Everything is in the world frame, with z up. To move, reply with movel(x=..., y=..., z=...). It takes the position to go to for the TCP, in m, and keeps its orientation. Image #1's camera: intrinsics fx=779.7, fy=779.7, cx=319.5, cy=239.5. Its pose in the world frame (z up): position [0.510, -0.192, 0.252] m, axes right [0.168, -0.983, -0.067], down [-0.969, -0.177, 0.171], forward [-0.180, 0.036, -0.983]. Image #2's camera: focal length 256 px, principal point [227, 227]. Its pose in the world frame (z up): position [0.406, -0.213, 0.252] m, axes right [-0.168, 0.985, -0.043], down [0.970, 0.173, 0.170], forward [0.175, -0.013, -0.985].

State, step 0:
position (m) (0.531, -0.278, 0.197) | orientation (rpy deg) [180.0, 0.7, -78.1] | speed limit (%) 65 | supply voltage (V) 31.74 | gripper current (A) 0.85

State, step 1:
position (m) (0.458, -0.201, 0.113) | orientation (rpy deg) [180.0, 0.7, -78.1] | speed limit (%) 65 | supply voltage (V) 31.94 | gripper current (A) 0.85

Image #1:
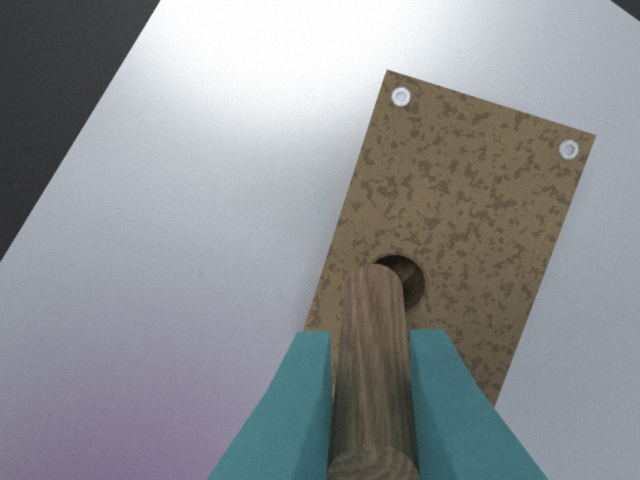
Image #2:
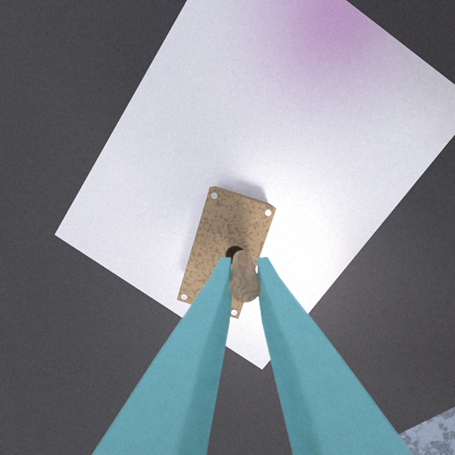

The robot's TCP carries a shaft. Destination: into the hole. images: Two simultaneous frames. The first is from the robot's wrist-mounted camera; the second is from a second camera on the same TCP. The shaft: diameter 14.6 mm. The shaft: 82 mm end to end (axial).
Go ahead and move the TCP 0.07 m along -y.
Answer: movel(x=0.458, y=-0.271, z=0.113)
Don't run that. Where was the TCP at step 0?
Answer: (0.531, -0.278, 0.197)
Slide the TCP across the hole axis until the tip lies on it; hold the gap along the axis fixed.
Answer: movel(x=0.459, y=-0.207, z=0.113)
